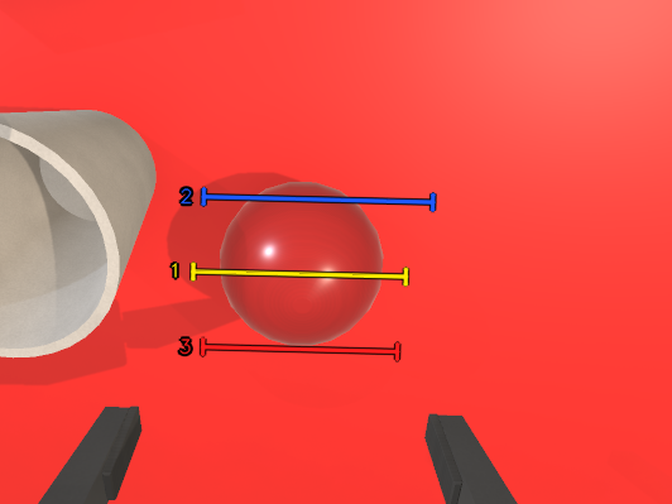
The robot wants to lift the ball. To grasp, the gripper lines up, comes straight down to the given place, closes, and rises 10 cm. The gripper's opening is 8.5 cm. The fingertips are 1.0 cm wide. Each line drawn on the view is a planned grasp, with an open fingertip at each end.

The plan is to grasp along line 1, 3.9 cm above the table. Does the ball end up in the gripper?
Yes.
